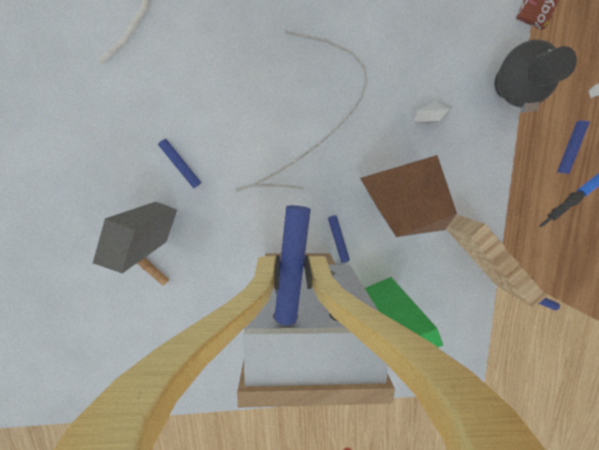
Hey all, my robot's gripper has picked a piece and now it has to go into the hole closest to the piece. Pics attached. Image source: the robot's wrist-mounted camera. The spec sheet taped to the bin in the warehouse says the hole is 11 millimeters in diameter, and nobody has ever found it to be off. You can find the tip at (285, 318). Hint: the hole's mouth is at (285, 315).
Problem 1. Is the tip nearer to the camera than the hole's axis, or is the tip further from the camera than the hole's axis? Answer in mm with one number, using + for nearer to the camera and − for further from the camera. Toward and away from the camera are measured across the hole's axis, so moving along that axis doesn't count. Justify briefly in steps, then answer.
Tip at (285, 318), hole at (285, 315)
Gap along the axis ≈ 0.9 mm
Pushed straight in, it lands at (285, 320)
Its miss has a component of 4.7 px nearer to the camera
Scale that way ≈ 1.26 px/mm
Offset = 4.7 / 1.26 = 3.7 mm
So: 3.7
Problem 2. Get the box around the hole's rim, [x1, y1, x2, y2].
[272, 309, 298, 322]
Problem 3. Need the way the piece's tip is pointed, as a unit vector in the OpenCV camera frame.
[-0.12, 0.96, 0.26]
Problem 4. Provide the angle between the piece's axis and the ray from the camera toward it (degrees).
58°
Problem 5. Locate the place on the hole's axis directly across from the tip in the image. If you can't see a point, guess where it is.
(285, 313)
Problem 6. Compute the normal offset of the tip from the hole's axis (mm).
3.7 mm
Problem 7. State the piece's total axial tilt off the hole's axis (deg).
6°
